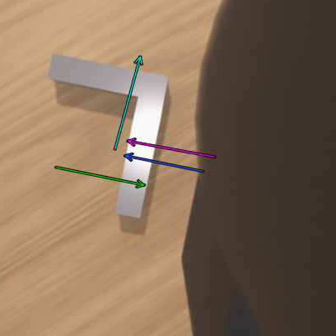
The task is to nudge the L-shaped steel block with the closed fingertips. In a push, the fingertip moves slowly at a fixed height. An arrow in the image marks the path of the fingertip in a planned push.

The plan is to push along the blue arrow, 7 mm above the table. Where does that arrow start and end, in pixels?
From (203, 171) to (125, 155)

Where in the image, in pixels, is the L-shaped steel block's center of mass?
(124, 118)

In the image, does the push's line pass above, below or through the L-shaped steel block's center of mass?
Below it

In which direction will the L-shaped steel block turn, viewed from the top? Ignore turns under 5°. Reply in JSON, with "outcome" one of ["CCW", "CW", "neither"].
{"outcome": "CW"}
